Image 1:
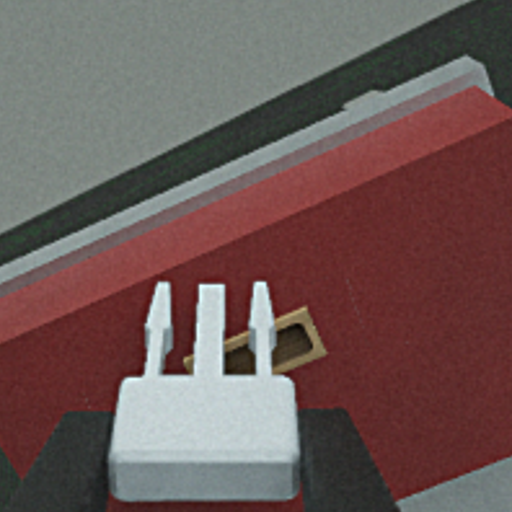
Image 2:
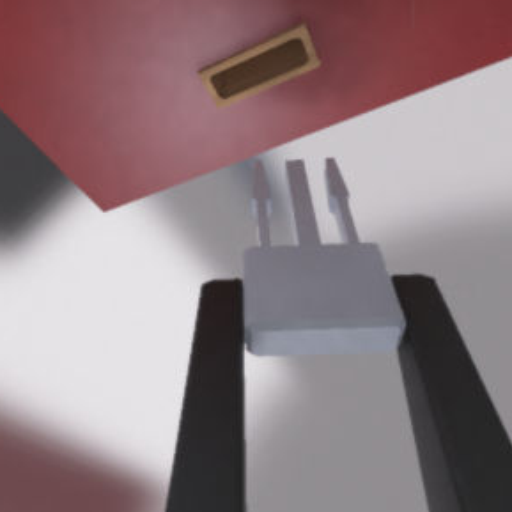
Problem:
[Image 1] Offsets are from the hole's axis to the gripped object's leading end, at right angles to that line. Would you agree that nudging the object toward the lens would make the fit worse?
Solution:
Yes
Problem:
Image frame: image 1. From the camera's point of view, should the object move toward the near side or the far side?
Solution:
Toward the far side.
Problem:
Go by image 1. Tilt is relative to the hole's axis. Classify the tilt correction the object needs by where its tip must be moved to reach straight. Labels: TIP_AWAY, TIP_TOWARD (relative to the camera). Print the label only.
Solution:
TIP_AWAY
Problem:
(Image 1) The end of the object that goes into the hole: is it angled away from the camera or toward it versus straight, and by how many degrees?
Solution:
Toward the camera, 8°
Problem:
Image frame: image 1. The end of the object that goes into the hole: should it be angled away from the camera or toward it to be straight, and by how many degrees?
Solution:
Away from the camera, 8°
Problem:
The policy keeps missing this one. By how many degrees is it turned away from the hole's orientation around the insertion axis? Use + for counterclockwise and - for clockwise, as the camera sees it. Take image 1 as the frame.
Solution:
-24°
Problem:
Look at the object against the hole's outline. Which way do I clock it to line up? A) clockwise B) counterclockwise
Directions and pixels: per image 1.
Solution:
B
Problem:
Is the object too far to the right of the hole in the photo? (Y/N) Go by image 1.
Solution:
N
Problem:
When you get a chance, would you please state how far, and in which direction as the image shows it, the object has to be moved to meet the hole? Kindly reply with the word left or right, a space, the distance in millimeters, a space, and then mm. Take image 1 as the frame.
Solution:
right 6.6 mm
